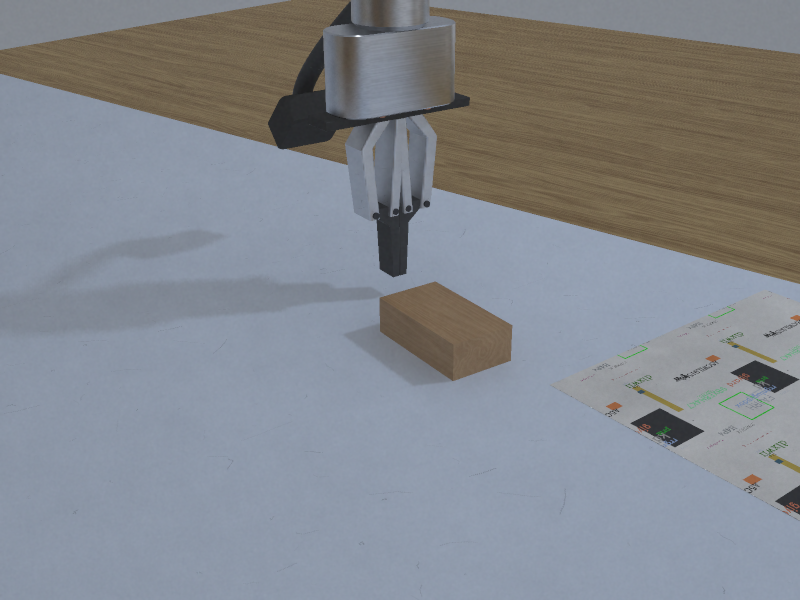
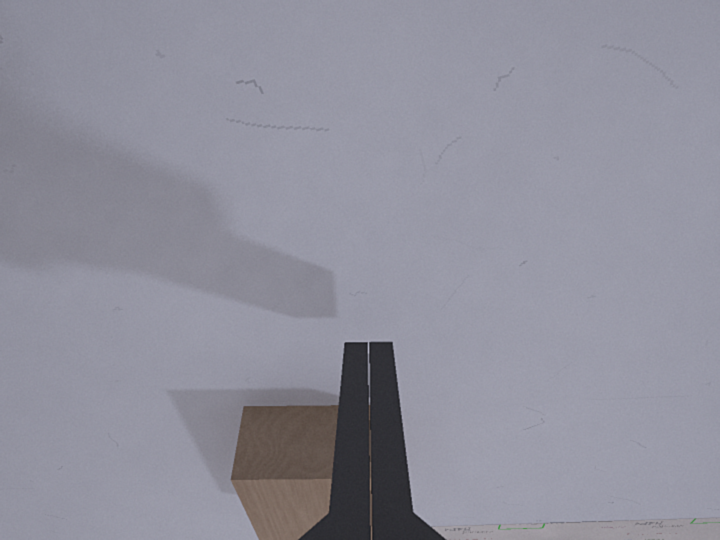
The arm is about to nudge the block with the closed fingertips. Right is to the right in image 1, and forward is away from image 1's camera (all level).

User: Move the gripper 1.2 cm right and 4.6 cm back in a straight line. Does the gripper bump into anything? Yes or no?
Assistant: Yes
